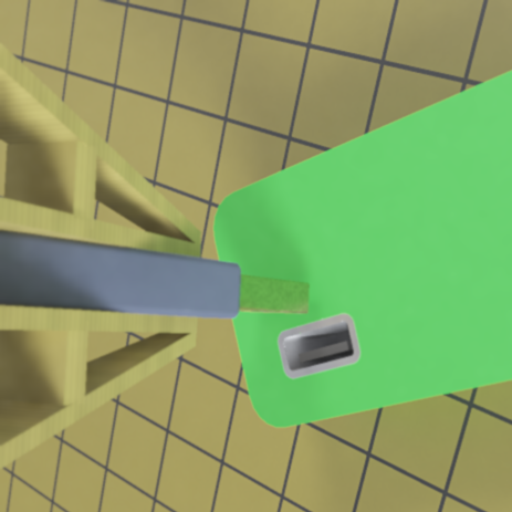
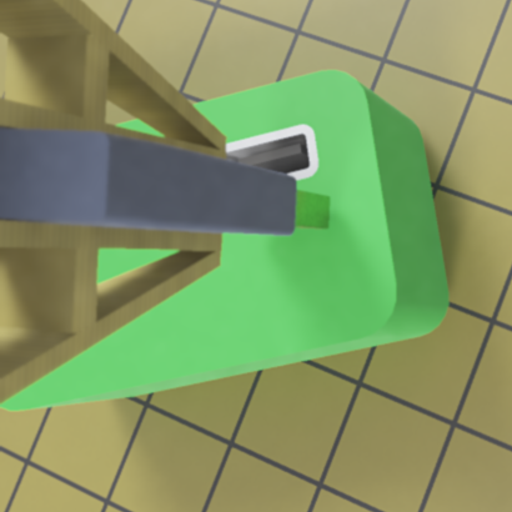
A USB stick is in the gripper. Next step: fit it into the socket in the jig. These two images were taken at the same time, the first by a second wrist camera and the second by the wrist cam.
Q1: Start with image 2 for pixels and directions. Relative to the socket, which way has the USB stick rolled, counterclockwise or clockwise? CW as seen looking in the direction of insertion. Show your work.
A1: Across its tip, its midline runs from [285, 227] to [287, 194]
Matched to the socket, that would run from [290, 227] to [283, 194]
So it's rolled about 14° clockwise
Answer: clockwise
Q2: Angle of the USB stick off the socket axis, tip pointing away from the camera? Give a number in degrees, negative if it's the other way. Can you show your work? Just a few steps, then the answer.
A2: Tip at [286, 210]
30 mm back along its center line: [117, 187]
If it were straight, that would be at [88, 155]
The difference has a component of 36.0 px towards the camera
At about 9.54 px/mm, that's 36.0 / 9.54 = 3.8 mm
Its back end leans asin(3.8 / 30) = 7° that way, so its tip points away from the camera
Answer: 7
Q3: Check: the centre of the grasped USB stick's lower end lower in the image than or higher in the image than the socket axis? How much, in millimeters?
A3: lower, 5.7 mm
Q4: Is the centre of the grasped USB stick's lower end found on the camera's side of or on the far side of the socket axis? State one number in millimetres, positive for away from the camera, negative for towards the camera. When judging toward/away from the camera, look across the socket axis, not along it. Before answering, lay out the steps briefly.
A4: Image 2: tip at [286, 210], socket at [266, 160]
Image 1: tip at [281, 298], socket at [317, 346]
Let g be the gap along the axis, d the offset away from image 2's camera, and s the offset downward in image 2
s ≈ 5.7 mm
In image 2 it looks -4.5 mm out along the axis: 0.6 g + 0.8 d - 0.04 s = -4.5
In image 1 it looks 4.1 mm out along the axis: 0.67 g - 0.68 d - 0.3 s = 4.1
Solving: g = 1.8 mm, d = -6.7 mm
Answer: -6.7
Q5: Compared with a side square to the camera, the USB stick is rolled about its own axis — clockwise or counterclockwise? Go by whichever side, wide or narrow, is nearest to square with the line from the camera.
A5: counterclockwise
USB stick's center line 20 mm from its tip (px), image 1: [141, 285]
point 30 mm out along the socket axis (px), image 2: [68, 85]
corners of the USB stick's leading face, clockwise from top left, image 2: [244, 192], [331, 195], [329, 229], [242, 225]
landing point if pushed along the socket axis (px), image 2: [294, 213]
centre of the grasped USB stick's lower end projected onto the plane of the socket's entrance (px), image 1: [290, 297]
